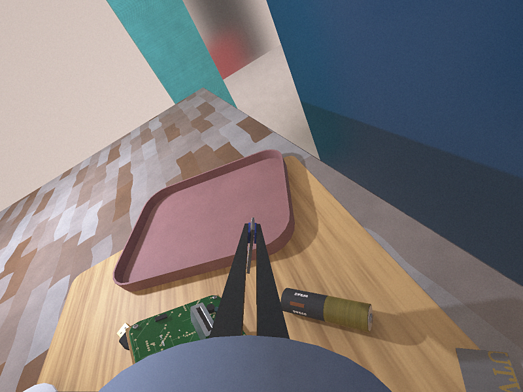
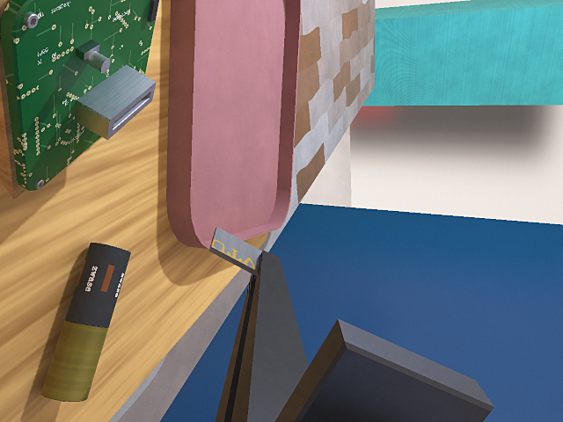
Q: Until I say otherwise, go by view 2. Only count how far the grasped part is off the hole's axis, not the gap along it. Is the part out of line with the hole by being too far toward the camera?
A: No
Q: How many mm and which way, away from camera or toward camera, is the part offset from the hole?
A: 9.0 mm away from the camera.
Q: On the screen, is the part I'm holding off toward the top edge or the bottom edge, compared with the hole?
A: bottom
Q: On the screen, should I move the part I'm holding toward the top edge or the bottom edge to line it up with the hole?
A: top
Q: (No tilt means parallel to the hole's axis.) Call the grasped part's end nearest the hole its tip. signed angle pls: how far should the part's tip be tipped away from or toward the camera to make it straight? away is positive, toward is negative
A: +7°
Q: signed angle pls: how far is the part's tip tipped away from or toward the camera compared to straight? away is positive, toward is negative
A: -7°
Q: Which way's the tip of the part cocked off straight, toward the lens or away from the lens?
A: Toward
